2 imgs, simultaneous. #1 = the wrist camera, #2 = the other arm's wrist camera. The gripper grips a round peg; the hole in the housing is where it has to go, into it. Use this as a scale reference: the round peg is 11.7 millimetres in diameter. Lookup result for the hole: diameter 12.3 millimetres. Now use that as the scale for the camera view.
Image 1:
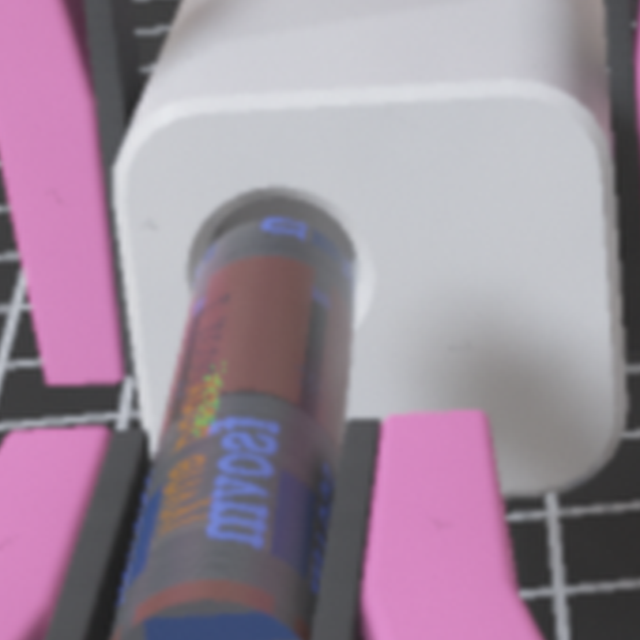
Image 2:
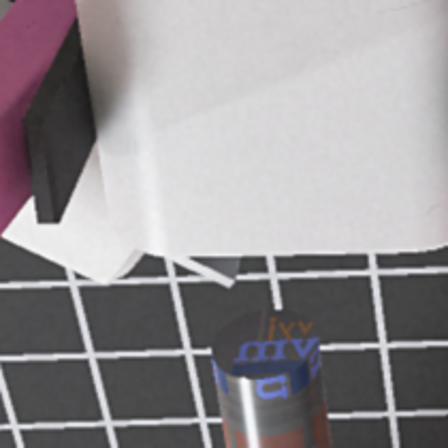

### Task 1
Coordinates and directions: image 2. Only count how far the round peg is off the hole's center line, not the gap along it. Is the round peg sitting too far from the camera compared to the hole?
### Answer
No

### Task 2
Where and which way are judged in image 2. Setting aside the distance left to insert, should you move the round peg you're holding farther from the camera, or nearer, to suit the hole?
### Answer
Farther

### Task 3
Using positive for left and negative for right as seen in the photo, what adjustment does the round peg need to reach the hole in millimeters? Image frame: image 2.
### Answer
+0.7 mm

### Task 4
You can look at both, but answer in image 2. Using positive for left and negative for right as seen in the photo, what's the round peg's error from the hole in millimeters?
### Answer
-0.7 mm

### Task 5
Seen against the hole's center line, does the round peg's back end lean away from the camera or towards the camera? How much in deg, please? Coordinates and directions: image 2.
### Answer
1° towards

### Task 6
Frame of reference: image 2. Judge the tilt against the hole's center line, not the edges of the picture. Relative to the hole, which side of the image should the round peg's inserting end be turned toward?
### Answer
Right

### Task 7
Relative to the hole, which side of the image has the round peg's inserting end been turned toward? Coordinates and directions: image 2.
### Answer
Left

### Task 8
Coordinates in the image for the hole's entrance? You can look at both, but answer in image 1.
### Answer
(280, 275)

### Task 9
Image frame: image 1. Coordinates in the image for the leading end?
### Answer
(275, 295)

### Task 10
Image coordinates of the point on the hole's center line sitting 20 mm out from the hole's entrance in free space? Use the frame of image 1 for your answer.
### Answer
(257, 372)

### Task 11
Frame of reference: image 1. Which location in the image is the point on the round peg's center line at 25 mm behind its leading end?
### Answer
(254, 427)

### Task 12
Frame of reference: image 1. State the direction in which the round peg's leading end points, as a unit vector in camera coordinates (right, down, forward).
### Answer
[-0.06, -0.37, 0.93]

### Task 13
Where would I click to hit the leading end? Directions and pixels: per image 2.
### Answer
(264, 343)

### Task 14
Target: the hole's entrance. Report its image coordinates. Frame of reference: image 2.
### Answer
(240, 175)

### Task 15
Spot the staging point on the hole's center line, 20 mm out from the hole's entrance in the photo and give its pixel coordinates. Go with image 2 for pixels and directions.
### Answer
(256, 320)

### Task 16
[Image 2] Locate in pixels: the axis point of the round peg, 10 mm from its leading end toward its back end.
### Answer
(274, 413)

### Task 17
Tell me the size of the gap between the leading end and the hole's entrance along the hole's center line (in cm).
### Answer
1.86

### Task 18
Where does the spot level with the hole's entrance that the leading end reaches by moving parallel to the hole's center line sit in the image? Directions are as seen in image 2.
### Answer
(250, 205)

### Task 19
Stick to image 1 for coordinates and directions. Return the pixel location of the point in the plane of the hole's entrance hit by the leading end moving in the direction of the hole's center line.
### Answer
(295, 209)
